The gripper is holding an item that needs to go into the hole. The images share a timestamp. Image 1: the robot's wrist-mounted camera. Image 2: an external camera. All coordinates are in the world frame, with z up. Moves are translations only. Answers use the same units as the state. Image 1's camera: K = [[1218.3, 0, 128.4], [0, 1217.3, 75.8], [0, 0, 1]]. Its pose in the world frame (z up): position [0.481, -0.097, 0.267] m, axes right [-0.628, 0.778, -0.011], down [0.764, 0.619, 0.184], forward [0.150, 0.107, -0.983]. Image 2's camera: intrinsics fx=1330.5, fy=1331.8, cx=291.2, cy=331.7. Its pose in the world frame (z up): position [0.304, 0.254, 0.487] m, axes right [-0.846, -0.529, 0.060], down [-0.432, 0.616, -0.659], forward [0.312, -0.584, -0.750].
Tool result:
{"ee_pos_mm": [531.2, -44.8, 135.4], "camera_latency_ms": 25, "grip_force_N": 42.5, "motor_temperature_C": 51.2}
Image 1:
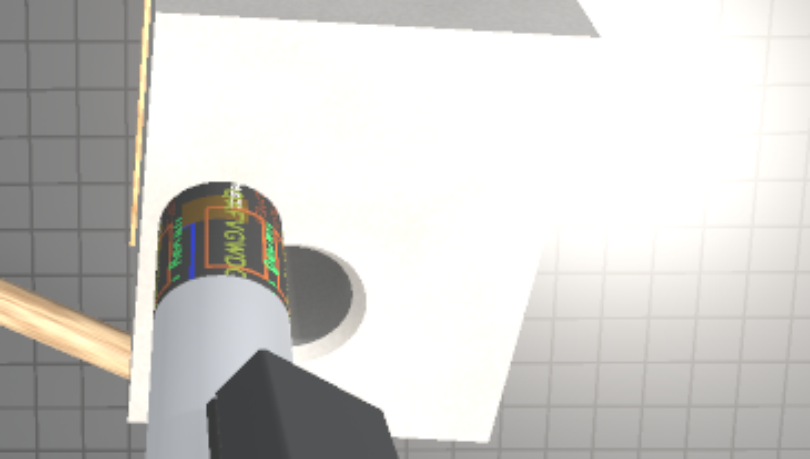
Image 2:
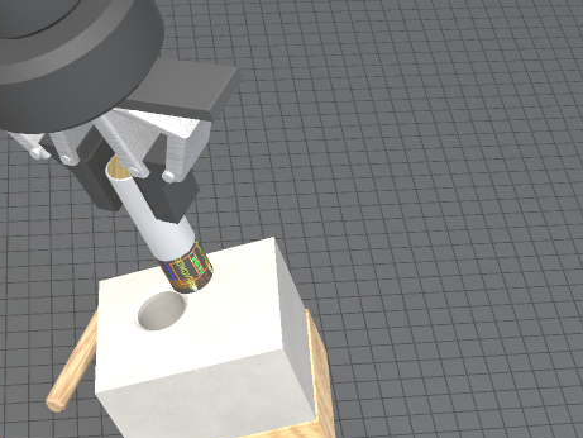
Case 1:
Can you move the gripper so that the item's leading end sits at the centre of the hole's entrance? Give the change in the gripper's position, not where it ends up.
[4.1, 17.3, -5.4]
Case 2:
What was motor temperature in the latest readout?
51.2 C
